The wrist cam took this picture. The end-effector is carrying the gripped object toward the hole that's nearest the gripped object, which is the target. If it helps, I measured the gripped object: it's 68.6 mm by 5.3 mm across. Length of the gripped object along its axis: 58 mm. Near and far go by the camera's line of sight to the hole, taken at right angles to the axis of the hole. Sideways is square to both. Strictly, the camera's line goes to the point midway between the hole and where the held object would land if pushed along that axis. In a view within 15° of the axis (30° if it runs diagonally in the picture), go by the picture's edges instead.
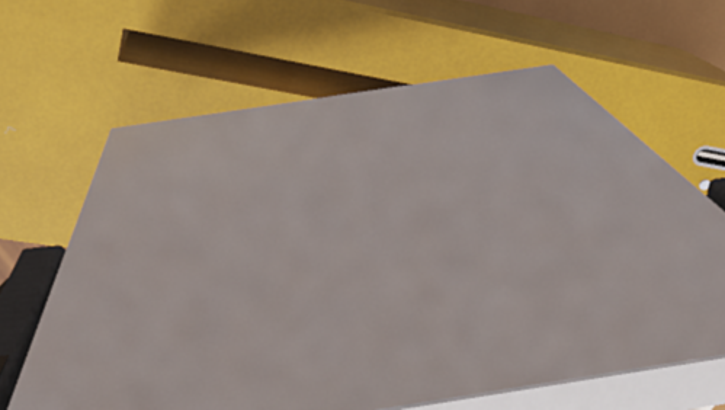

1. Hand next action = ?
Roll the gripped object 21° clockwise, as seen from its tail end. Then push it straight in.
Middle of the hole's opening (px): (323, 83)
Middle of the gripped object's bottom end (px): (335, 110)
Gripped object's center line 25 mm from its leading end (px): (363, 198)
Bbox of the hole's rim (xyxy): [117, 27, 512, 132]
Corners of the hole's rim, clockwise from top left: (122, 27), (512, 103), (502, 132), (117, 61)
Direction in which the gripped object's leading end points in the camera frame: [-0.08, -0.37, 0.92]
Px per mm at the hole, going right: 5.8
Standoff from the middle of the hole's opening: 12.3 mm
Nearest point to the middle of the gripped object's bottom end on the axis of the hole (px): (335, 112)
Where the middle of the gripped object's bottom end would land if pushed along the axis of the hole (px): (324, 82)
